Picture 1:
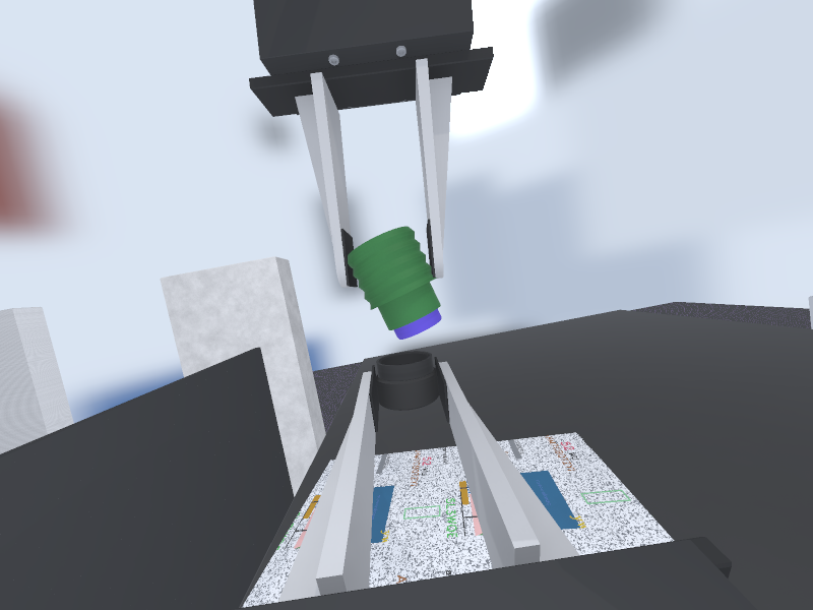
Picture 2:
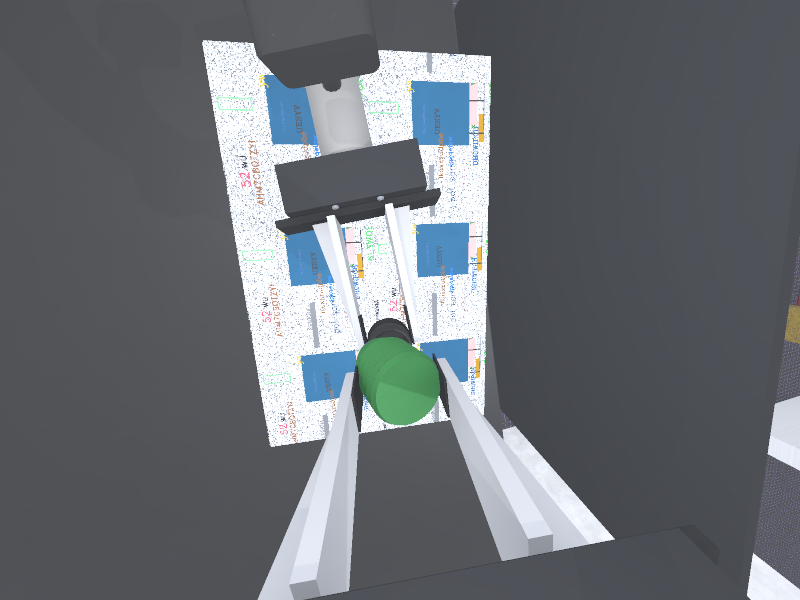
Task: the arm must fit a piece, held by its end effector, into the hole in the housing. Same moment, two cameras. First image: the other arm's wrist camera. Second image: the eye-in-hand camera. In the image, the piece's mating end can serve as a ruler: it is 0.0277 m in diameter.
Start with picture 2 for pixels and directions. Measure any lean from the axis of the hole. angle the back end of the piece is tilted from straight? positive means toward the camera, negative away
+2°
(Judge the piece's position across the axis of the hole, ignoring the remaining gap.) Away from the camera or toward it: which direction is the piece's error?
Toward the camera.
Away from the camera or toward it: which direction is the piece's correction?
Away from the camera.
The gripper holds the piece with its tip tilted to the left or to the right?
The tip is tilted to the left.
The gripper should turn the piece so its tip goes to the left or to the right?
So the tip goes to the right.
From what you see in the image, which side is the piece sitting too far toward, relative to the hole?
The left
